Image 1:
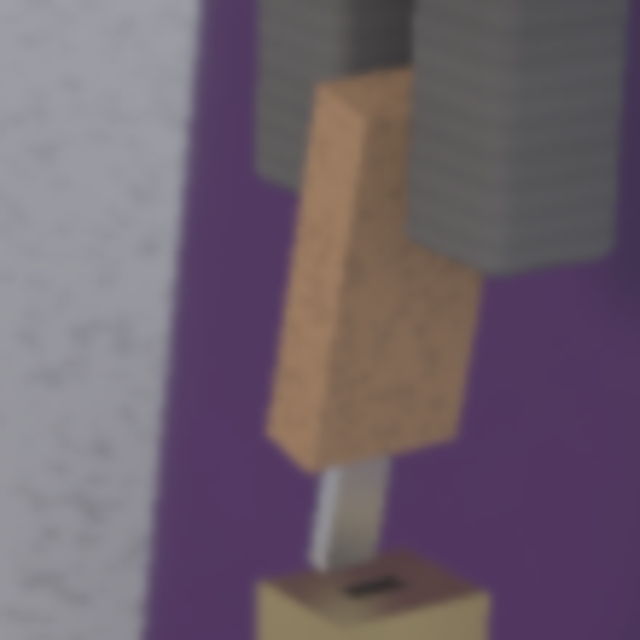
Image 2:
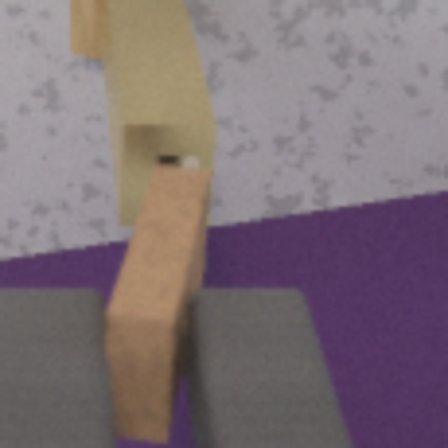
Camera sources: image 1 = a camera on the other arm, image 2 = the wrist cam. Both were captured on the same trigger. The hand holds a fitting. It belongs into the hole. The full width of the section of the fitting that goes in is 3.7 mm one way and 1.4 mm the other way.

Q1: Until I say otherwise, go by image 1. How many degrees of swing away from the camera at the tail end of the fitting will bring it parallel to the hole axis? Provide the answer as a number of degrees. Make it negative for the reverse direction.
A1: +12
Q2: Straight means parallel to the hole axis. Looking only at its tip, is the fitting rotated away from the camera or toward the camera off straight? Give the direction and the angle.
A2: Away from the camera, 12°
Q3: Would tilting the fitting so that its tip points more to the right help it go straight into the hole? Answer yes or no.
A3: yes
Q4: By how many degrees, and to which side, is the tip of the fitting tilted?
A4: 6° to the left
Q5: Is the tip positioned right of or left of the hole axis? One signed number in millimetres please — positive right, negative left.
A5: -2.0
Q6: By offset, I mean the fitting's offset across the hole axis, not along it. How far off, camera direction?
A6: 1.2 mm too far from the camera.
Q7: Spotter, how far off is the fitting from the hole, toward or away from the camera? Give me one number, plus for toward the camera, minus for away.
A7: -1.2 mm
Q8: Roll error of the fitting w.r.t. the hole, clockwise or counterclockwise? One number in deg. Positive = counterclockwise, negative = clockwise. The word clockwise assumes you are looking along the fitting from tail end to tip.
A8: 0
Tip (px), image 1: (342, 560)
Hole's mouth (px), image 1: (374, 587)
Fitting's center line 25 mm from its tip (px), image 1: (400, 200)
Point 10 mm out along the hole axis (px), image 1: (380, 432)
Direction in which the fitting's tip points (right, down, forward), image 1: [-0.15, 0.85, 0.51]
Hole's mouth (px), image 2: (167, 176)
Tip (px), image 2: (192, 174)
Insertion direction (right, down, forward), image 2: [0.00, -0.46, 0.89]
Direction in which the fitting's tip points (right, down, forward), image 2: [0.22, -0.42, 0.88]
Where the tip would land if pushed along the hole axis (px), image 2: (190, 167)
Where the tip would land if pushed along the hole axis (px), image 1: (341, 578)
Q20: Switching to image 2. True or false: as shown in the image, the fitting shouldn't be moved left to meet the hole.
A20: False
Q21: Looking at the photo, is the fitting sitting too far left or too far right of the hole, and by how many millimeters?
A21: Too far right, 2.3 mm
